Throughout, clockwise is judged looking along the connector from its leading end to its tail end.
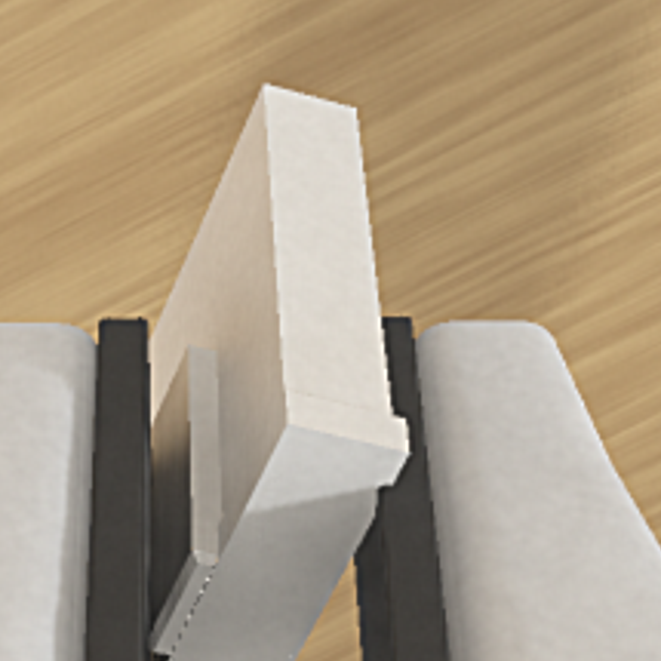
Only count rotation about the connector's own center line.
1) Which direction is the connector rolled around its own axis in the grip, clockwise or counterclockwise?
Counterclockwise
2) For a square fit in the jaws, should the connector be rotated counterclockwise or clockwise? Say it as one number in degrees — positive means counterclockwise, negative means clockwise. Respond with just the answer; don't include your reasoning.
-19
